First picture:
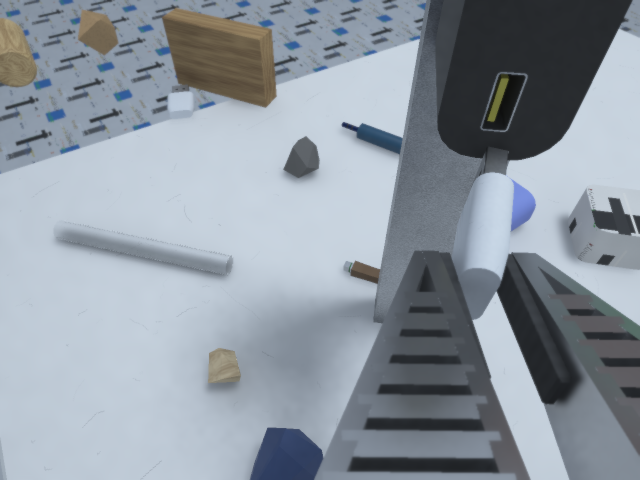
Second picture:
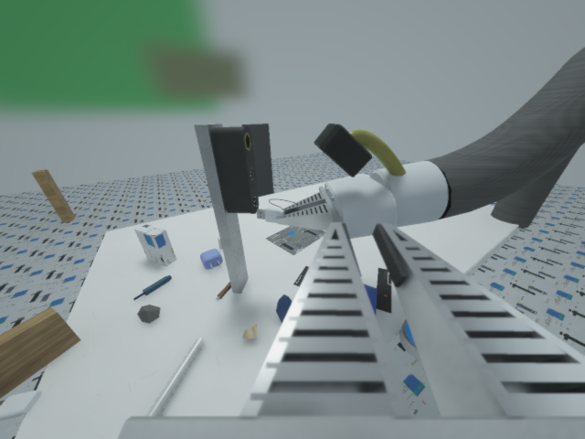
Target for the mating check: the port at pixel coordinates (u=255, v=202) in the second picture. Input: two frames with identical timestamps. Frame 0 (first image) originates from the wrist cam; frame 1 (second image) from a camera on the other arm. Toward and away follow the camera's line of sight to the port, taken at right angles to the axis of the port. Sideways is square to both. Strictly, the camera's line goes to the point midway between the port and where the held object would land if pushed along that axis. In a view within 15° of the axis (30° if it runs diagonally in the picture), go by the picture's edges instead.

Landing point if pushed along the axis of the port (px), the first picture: [489, 167]
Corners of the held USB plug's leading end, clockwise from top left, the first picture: [487, 145], [509, 150], [490, 191], [471, 186]
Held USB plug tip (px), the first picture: [489, 169]
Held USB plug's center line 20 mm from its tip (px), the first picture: [480, 233]
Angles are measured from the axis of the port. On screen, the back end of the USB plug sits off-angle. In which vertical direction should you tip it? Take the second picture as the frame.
Up
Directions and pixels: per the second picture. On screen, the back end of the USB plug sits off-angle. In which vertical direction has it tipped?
Down
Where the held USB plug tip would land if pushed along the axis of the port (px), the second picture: [257, 213]
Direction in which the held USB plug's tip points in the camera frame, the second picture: [-0.95, -0.12, 0.27]
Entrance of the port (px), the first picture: [502, 103]
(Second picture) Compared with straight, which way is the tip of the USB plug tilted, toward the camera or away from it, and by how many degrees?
Away from the camera, 9°
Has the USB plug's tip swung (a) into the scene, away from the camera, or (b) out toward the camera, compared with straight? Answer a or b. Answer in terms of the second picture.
a
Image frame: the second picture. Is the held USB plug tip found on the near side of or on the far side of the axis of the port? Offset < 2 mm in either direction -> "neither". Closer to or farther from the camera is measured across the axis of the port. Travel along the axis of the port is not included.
Far side
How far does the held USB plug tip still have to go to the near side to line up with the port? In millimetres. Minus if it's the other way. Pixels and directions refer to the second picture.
8.4
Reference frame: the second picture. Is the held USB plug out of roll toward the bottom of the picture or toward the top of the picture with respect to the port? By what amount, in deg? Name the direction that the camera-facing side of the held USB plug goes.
Up, 2°
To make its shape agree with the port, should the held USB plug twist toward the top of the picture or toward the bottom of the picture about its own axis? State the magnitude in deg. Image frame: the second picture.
Down, 2°
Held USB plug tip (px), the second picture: [257, 213]
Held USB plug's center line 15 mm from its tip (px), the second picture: [268, 214]
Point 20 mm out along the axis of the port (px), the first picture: [515, 169]
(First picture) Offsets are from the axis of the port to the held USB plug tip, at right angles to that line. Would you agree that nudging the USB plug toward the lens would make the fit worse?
No
